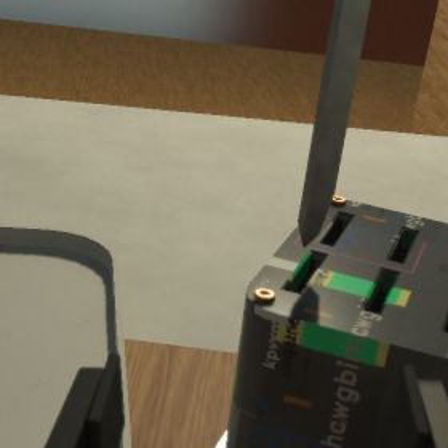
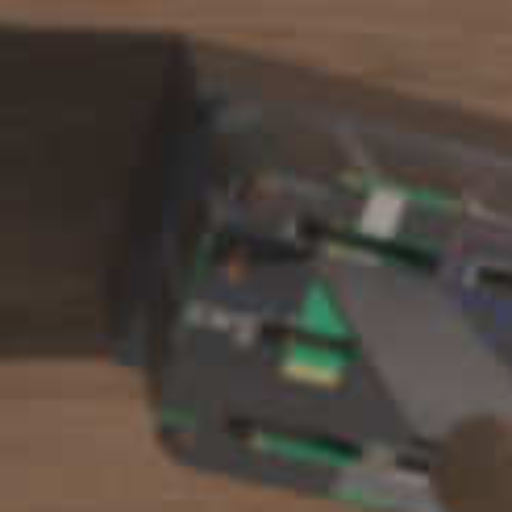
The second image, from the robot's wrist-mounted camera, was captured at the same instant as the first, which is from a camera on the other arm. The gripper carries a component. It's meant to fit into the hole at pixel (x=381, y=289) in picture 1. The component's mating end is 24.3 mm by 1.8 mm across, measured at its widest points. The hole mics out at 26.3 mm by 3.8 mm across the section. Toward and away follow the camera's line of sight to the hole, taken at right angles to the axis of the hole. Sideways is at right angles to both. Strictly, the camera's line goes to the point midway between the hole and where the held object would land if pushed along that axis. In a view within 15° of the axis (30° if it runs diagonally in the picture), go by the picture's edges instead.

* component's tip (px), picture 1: [311, 239]
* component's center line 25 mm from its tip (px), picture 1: [329, 135]
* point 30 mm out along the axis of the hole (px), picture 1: [408, 169]
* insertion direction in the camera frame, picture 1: [-0.14, 0.83, 0.54]
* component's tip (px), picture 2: [366, 264]
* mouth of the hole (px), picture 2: [328, 346]
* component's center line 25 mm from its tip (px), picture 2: [405, 322]
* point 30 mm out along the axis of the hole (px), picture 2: [364, 420]
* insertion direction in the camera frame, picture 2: [-0.02, -0.46, 0.89]
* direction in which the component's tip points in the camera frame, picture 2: [-0.04, -0.46, 0.89]
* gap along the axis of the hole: 9 mm
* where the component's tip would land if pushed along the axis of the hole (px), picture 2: [355, 246]
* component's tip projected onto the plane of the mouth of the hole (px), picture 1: [305, 273]

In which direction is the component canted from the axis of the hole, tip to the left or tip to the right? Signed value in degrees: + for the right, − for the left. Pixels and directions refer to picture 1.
0

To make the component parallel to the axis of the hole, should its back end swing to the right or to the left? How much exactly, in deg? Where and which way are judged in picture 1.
0°

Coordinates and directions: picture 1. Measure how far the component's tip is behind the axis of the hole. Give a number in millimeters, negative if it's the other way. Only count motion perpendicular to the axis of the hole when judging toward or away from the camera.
1

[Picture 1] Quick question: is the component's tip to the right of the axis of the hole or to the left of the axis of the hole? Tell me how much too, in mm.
19 mm left

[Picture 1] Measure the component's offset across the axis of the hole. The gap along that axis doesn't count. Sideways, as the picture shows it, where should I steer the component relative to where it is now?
Further right

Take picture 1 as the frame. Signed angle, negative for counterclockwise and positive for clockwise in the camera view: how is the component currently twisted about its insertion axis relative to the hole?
3°

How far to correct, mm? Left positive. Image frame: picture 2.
12 mm

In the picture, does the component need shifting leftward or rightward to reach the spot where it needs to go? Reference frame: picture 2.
It needs shifting leftward.
